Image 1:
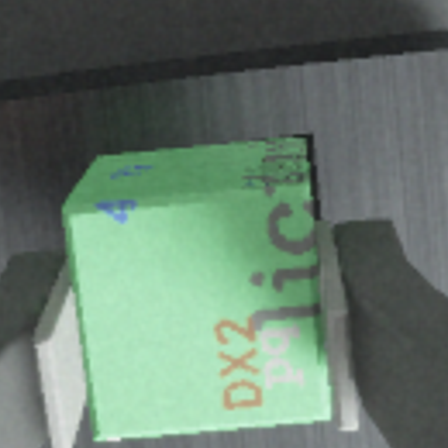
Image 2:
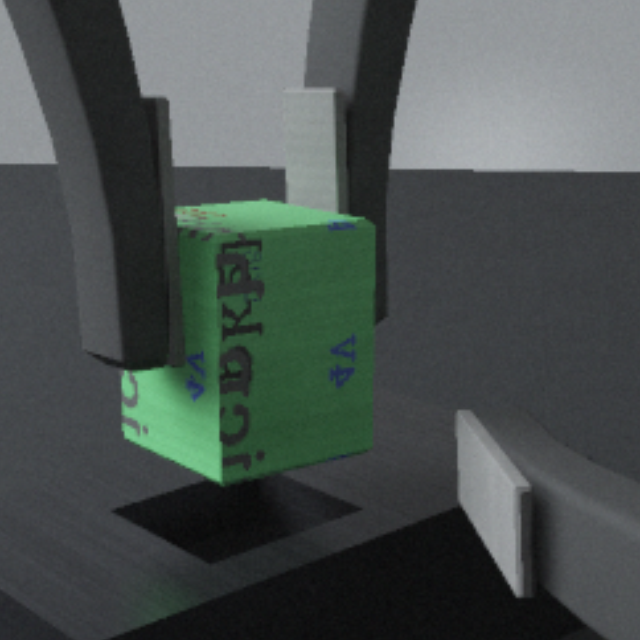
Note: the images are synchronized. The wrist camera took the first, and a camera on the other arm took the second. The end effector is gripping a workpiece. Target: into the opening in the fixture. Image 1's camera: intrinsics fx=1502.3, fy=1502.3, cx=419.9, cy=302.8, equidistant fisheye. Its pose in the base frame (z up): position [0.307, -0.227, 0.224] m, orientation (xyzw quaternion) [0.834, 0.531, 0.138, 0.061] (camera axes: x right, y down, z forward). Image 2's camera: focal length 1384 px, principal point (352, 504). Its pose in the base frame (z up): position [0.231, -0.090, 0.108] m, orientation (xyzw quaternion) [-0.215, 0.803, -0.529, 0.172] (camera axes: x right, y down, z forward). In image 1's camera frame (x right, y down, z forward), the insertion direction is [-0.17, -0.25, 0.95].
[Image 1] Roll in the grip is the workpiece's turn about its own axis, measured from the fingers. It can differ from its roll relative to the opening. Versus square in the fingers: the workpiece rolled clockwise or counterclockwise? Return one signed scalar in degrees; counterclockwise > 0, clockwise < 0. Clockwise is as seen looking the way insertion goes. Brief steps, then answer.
Across its leading end, its midline runs from (117, 255) to (306, 237)
Square in the fingers, that would run from (117, 255) to (306, 237)
So it's rolled about 0°
Answer: 0
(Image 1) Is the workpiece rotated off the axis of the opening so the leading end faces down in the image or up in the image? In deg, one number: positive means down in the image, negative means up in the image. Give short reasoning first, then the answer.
Leading end at (211, 246)
30 mm back along its center line: (199, 309)
If it were straight, that would be at (220, 306)
The difference has a component of 1.7 px down in the image
At about 9.16 px/mm, that's 1.7 / 9.16 = 0.2 mm
Its rear end leans asin(0.2 / 30) = 0° that way
Answer: 0
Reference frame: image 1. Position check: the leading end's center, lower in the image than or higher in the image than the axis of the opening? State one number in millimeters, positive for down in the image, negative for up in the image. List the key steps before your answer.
Leading end at (211, 246), opening at (222, 245)
Gap along the axis ≈ 9.8 mm
Pushed straight in, it lands at (209, 230)
Its miss has a component of 15.5 px up in the image
Scale that way ≈ 7.44 px/mm
Offset = 15.5 / 7.44 = 2.1 mm
Answer: -2.1
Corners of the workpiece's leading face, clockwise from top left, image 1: (106, 161), (298, 143), (314, 329), (128, 346)
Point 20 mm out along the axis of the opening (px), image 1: (228, 281)
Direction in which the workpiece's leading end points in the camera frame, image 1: [-0.09, -0.26, 0.96]
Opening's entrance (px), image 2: (235, 509)
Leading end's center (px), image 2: (247, 448)
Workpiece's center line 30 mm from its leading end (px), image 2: (243, 238)
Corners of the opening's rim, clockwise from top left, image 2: (109, 510), (256, 463), (364, 509), (210, 564)
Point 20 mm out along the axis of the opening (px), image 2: (224, 379)
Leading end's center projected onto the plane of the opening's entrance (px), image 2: (252, 511)
